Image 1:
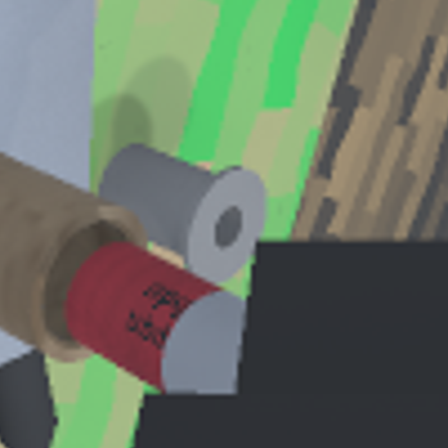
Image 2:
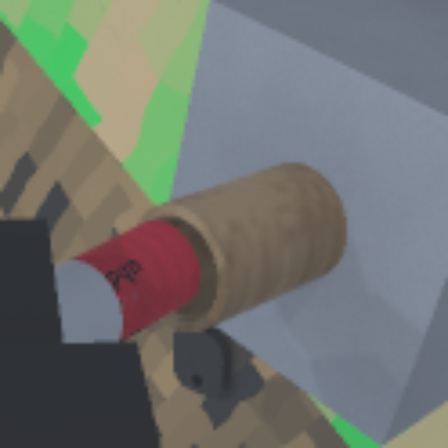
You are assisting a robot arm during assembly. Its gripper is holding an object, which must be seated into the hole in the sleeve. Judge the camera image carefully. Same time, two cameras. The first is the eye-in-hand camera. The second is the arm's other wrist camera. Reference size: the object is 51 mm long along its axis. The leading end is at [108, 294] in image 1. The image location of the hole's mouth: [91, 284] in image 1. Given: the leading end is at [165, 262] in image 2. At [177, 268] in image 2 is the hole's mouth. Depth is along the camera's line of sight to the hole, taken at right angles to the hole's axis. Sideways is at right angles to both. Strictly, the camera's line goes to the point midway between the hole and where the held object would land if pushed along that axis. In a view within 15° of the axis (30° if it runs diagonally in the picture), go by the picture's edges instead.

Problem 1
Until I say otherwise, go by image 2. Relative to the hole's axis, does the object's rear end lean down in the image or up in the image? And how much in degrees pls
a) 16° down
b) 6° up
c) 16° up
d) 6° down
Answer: d

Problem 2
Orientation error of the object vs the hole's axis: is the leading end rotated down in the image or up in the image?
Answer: up

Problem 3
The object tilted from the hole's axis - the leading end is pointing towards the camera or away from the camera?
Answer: away

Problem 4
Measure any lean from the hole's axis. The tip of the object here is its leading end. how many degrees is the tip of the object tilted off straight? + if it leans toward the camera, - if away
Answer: -3°
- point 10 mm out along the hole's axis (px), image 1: [150, 313]
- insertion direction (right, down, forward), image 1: [-0.81, -0.27, 0.52]
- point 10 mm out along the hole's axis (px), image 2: [130, 286]
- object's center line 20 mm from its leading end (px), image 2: [76, 311]
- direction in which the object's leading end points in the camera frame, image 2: [0.75, -0.25, 0.62]
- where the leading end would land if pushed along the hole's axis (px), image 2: [173, 259]
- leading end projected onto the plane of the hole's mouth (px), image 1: [98, 289]
